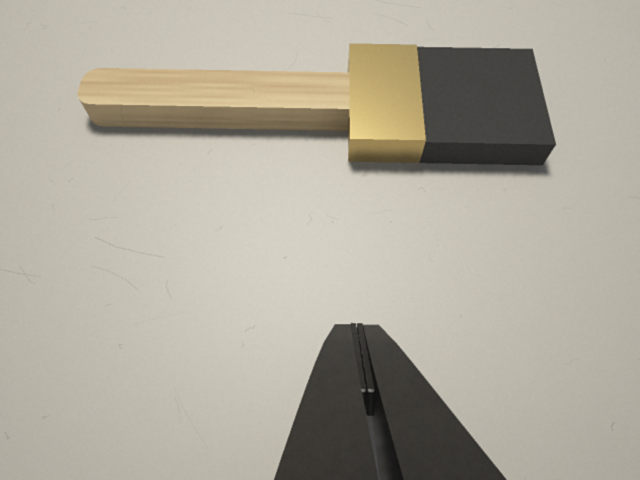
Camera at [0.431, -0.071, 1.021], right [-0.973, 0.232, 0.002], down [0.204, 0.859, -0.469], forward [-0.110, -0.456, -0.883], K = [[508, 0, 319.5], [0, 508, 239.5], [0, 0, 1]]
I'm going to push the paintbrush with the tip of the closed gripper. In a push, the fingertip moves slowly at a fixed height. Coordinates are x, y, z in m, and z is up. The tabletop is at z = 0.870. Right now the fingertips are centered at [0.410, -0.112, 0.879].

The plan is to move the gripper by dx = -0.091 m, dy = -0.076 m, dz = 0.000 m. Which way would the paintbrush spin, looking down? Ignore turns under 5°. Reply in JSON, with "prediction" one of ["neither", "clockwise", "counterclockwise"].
{"prediction": "counterclockwise"}

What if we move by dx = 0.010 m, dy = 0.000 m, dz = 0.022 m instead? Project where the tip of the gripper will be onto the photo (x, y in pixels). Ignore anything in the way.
[324, 314]

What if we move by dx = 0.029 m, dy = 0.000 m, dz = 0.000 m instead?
[257, 355]

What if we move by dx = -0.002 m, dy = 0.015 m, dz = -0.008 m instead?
[374, 390]
